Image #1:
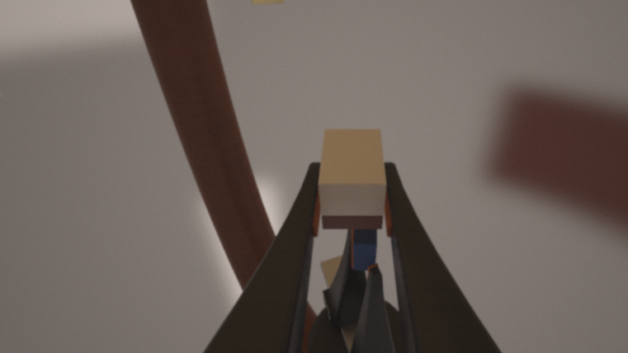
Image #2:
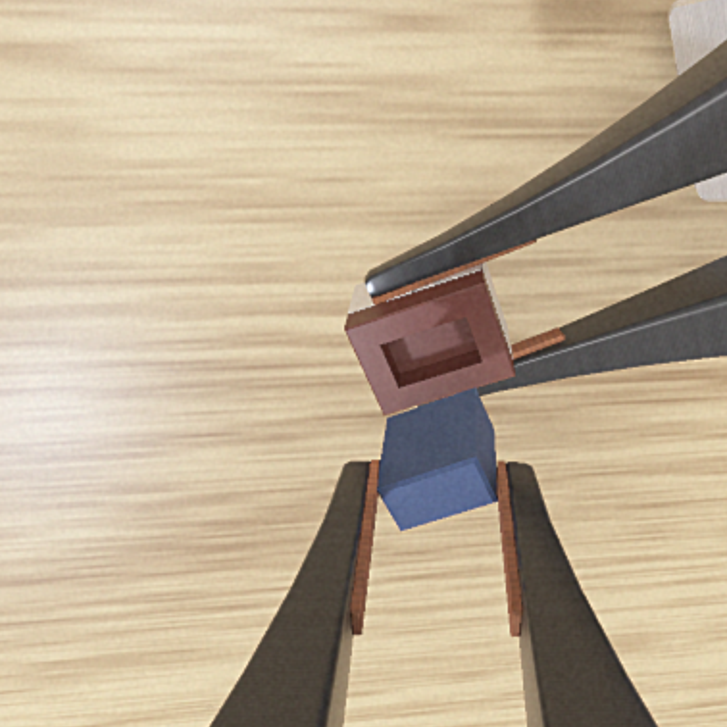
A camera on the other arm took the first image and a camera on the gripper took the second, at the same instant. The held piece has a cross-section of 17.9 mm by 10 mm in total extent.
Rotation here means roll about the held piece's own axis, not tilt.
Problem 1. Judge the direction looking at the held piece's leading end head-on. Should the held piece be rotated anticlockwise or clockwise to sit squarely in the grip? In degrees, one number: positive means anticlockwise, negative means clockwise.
+24
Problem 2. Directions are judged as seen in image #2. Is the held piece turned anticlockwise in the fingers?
Yes
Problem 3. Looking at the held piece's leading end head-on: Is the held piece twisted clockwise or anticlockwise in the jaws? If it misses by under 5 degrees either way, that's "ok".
Clockwise
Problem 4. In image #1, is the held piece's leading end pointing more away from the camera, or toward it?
Toward
